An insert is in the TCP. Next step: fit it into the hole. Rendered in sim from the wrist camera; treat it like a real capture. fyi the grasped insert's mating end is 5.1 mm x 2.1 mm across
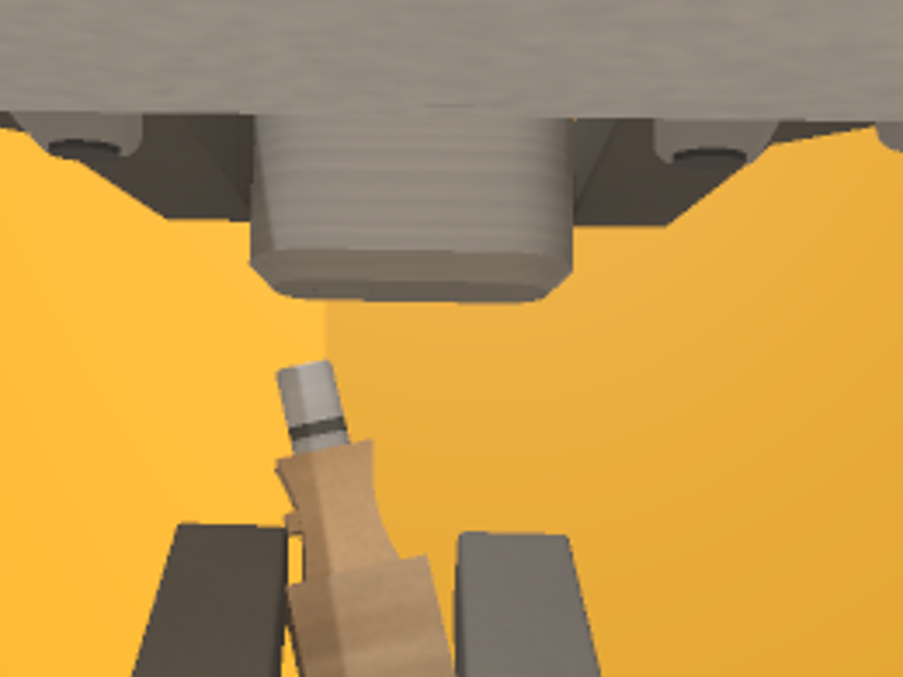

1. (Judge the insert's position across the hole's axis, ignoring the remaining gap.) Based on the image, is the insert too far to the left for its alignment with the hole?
Yes

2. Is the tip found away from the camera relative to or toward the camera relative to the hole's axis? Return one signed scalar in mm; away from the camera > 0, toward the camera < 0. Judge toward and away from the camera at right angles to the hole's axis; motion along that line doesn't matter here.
-2

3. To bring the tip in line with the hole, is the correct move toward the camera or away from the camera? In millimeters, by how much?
away, 2 mm

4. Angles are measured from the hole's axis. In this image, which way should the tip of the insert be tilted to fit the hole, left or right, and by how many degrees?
Right, 15 degrees

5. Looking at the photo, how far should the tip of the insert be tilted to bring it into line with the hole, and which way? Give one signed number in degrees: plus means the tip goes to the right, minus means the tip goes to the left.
15°

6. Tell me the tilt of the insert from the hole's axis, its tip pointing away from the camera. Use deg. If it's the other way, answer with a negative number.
3

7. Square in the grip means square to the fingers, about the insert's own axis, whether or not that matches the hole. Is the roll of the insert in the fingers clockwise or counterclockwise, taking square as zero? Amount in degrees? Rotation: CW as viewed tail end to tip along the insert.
Can't tell exactly from this view: somewhere between 11° clockwise and 17° counterclockwise. A closer look or another angle would help.

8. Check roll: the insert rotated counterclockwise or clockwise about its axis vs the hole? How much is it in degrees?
Hard to tell from this view: somewhere between 31° clockwise and 2° clockwise. I'd look again from closer, or from another side.

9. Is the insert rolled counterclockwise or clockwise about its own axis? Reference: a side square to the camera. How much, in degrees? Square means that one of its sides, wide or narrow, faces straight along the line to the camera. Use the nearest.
Unclear from this view: probably between 25° clockwise and 3° counterclockwise. I'd look again from closer, or from another side.

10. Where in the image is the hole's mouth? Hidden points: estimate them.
(343, 290)

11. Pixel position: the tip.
(303, 366)

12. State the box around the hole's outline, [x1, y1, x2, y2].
[311, 286, 374, 294]

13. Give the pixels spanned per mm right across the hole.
11.1

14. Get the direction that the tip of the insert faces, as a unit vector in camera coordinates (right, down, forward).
[-0.23, -0.95, 0.20]

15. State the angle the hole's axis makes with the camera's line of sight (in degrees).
76°

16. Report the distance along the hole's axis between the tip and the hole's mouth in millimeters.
8 mm

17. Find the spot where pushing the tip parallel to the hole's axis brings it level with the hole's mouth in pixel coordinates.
(306, 283)
